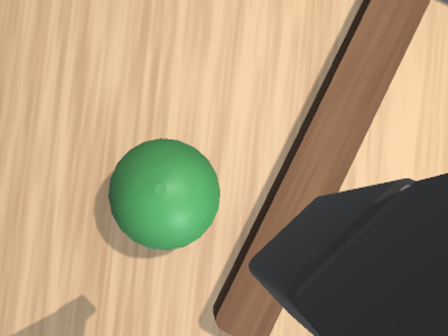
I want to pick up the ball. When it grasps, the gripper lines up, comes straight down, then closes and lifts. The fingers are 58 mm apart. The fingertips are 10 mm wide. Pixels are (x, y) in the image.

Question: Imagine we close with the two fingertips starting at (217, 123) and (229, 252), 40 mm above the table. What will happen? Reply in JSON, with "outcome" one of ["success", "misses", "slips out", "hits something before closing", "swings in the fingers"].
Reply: {"outcome": "slips out"}
